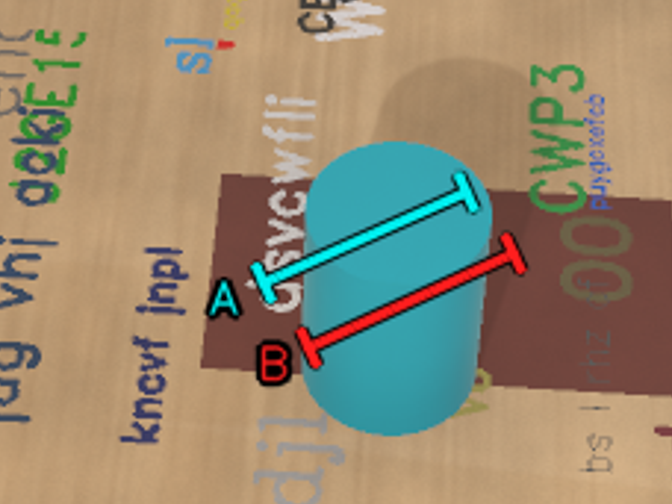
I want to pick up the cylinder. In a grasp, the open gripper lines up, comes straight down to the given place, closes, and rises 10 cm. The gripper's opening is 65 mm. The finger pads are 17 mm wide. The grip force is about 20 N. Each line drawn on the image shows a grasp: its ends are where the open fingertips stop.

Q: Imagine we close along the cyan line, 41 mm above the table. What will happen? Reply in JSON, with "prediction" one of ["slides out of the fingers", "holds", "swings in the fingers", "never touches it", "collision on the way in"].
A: {"prediction": "holds"}
